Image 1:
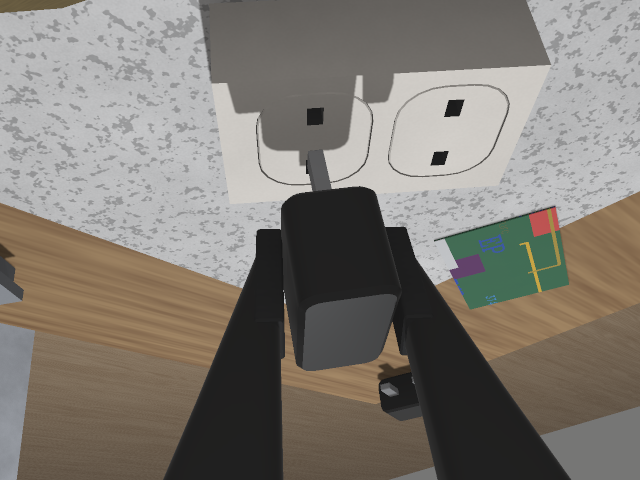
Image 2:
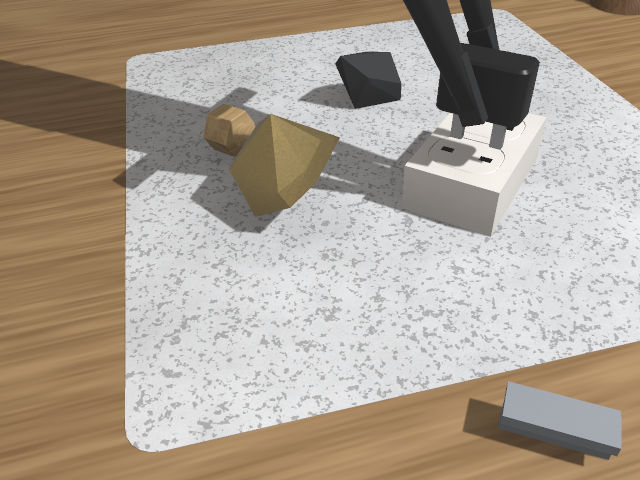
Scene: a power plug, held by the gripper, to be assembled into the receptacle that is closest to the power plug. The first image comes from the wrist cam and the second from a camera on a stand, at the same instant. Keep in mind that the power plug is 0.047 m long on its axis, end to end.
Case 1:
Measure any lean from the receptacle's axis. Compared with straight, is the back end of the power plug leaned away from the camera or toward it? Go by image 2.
Away from the camera
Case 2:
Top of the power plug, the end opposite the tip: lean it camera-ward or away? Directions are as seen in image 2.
Camera-ward
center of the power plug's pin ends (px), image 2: (475, 142)
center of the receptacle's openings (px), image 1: (314, 142)
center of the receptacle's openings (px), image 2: (466, 154)
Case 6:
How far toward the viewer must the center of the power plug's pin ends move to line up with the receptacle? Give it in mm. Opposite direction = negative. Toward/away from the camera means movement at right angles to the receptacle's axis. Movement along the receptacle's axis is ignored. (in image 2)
-2.4
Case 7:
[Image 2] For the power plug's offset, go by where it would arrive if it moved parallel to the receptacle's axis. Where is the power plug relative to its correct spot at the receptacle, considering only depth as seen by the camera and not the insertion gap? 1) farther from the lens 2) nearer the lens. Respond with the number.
2
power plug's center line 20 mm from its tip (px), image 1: (325, 241)
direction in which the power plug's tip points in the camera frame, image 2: [0.00, 0.80, 0.61]
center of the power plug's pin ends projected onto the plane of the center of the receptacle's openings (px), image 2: (473, 157)
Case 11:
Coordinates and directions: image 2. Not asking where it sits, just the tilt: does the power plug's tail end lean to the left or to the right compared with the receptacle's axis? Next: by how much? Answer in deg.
1° right
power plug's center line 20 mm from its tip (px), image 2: (481, 107)
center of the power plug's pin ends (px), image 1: (313, 181)
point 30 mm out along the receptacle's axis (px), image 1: (325, 233)
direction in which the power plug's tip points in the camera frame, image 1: [-0.17, -0.84, 0.51]
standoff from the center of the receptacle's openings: 9.9 mm
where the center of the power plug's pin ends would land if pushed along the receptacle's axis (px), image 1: (309, 153)
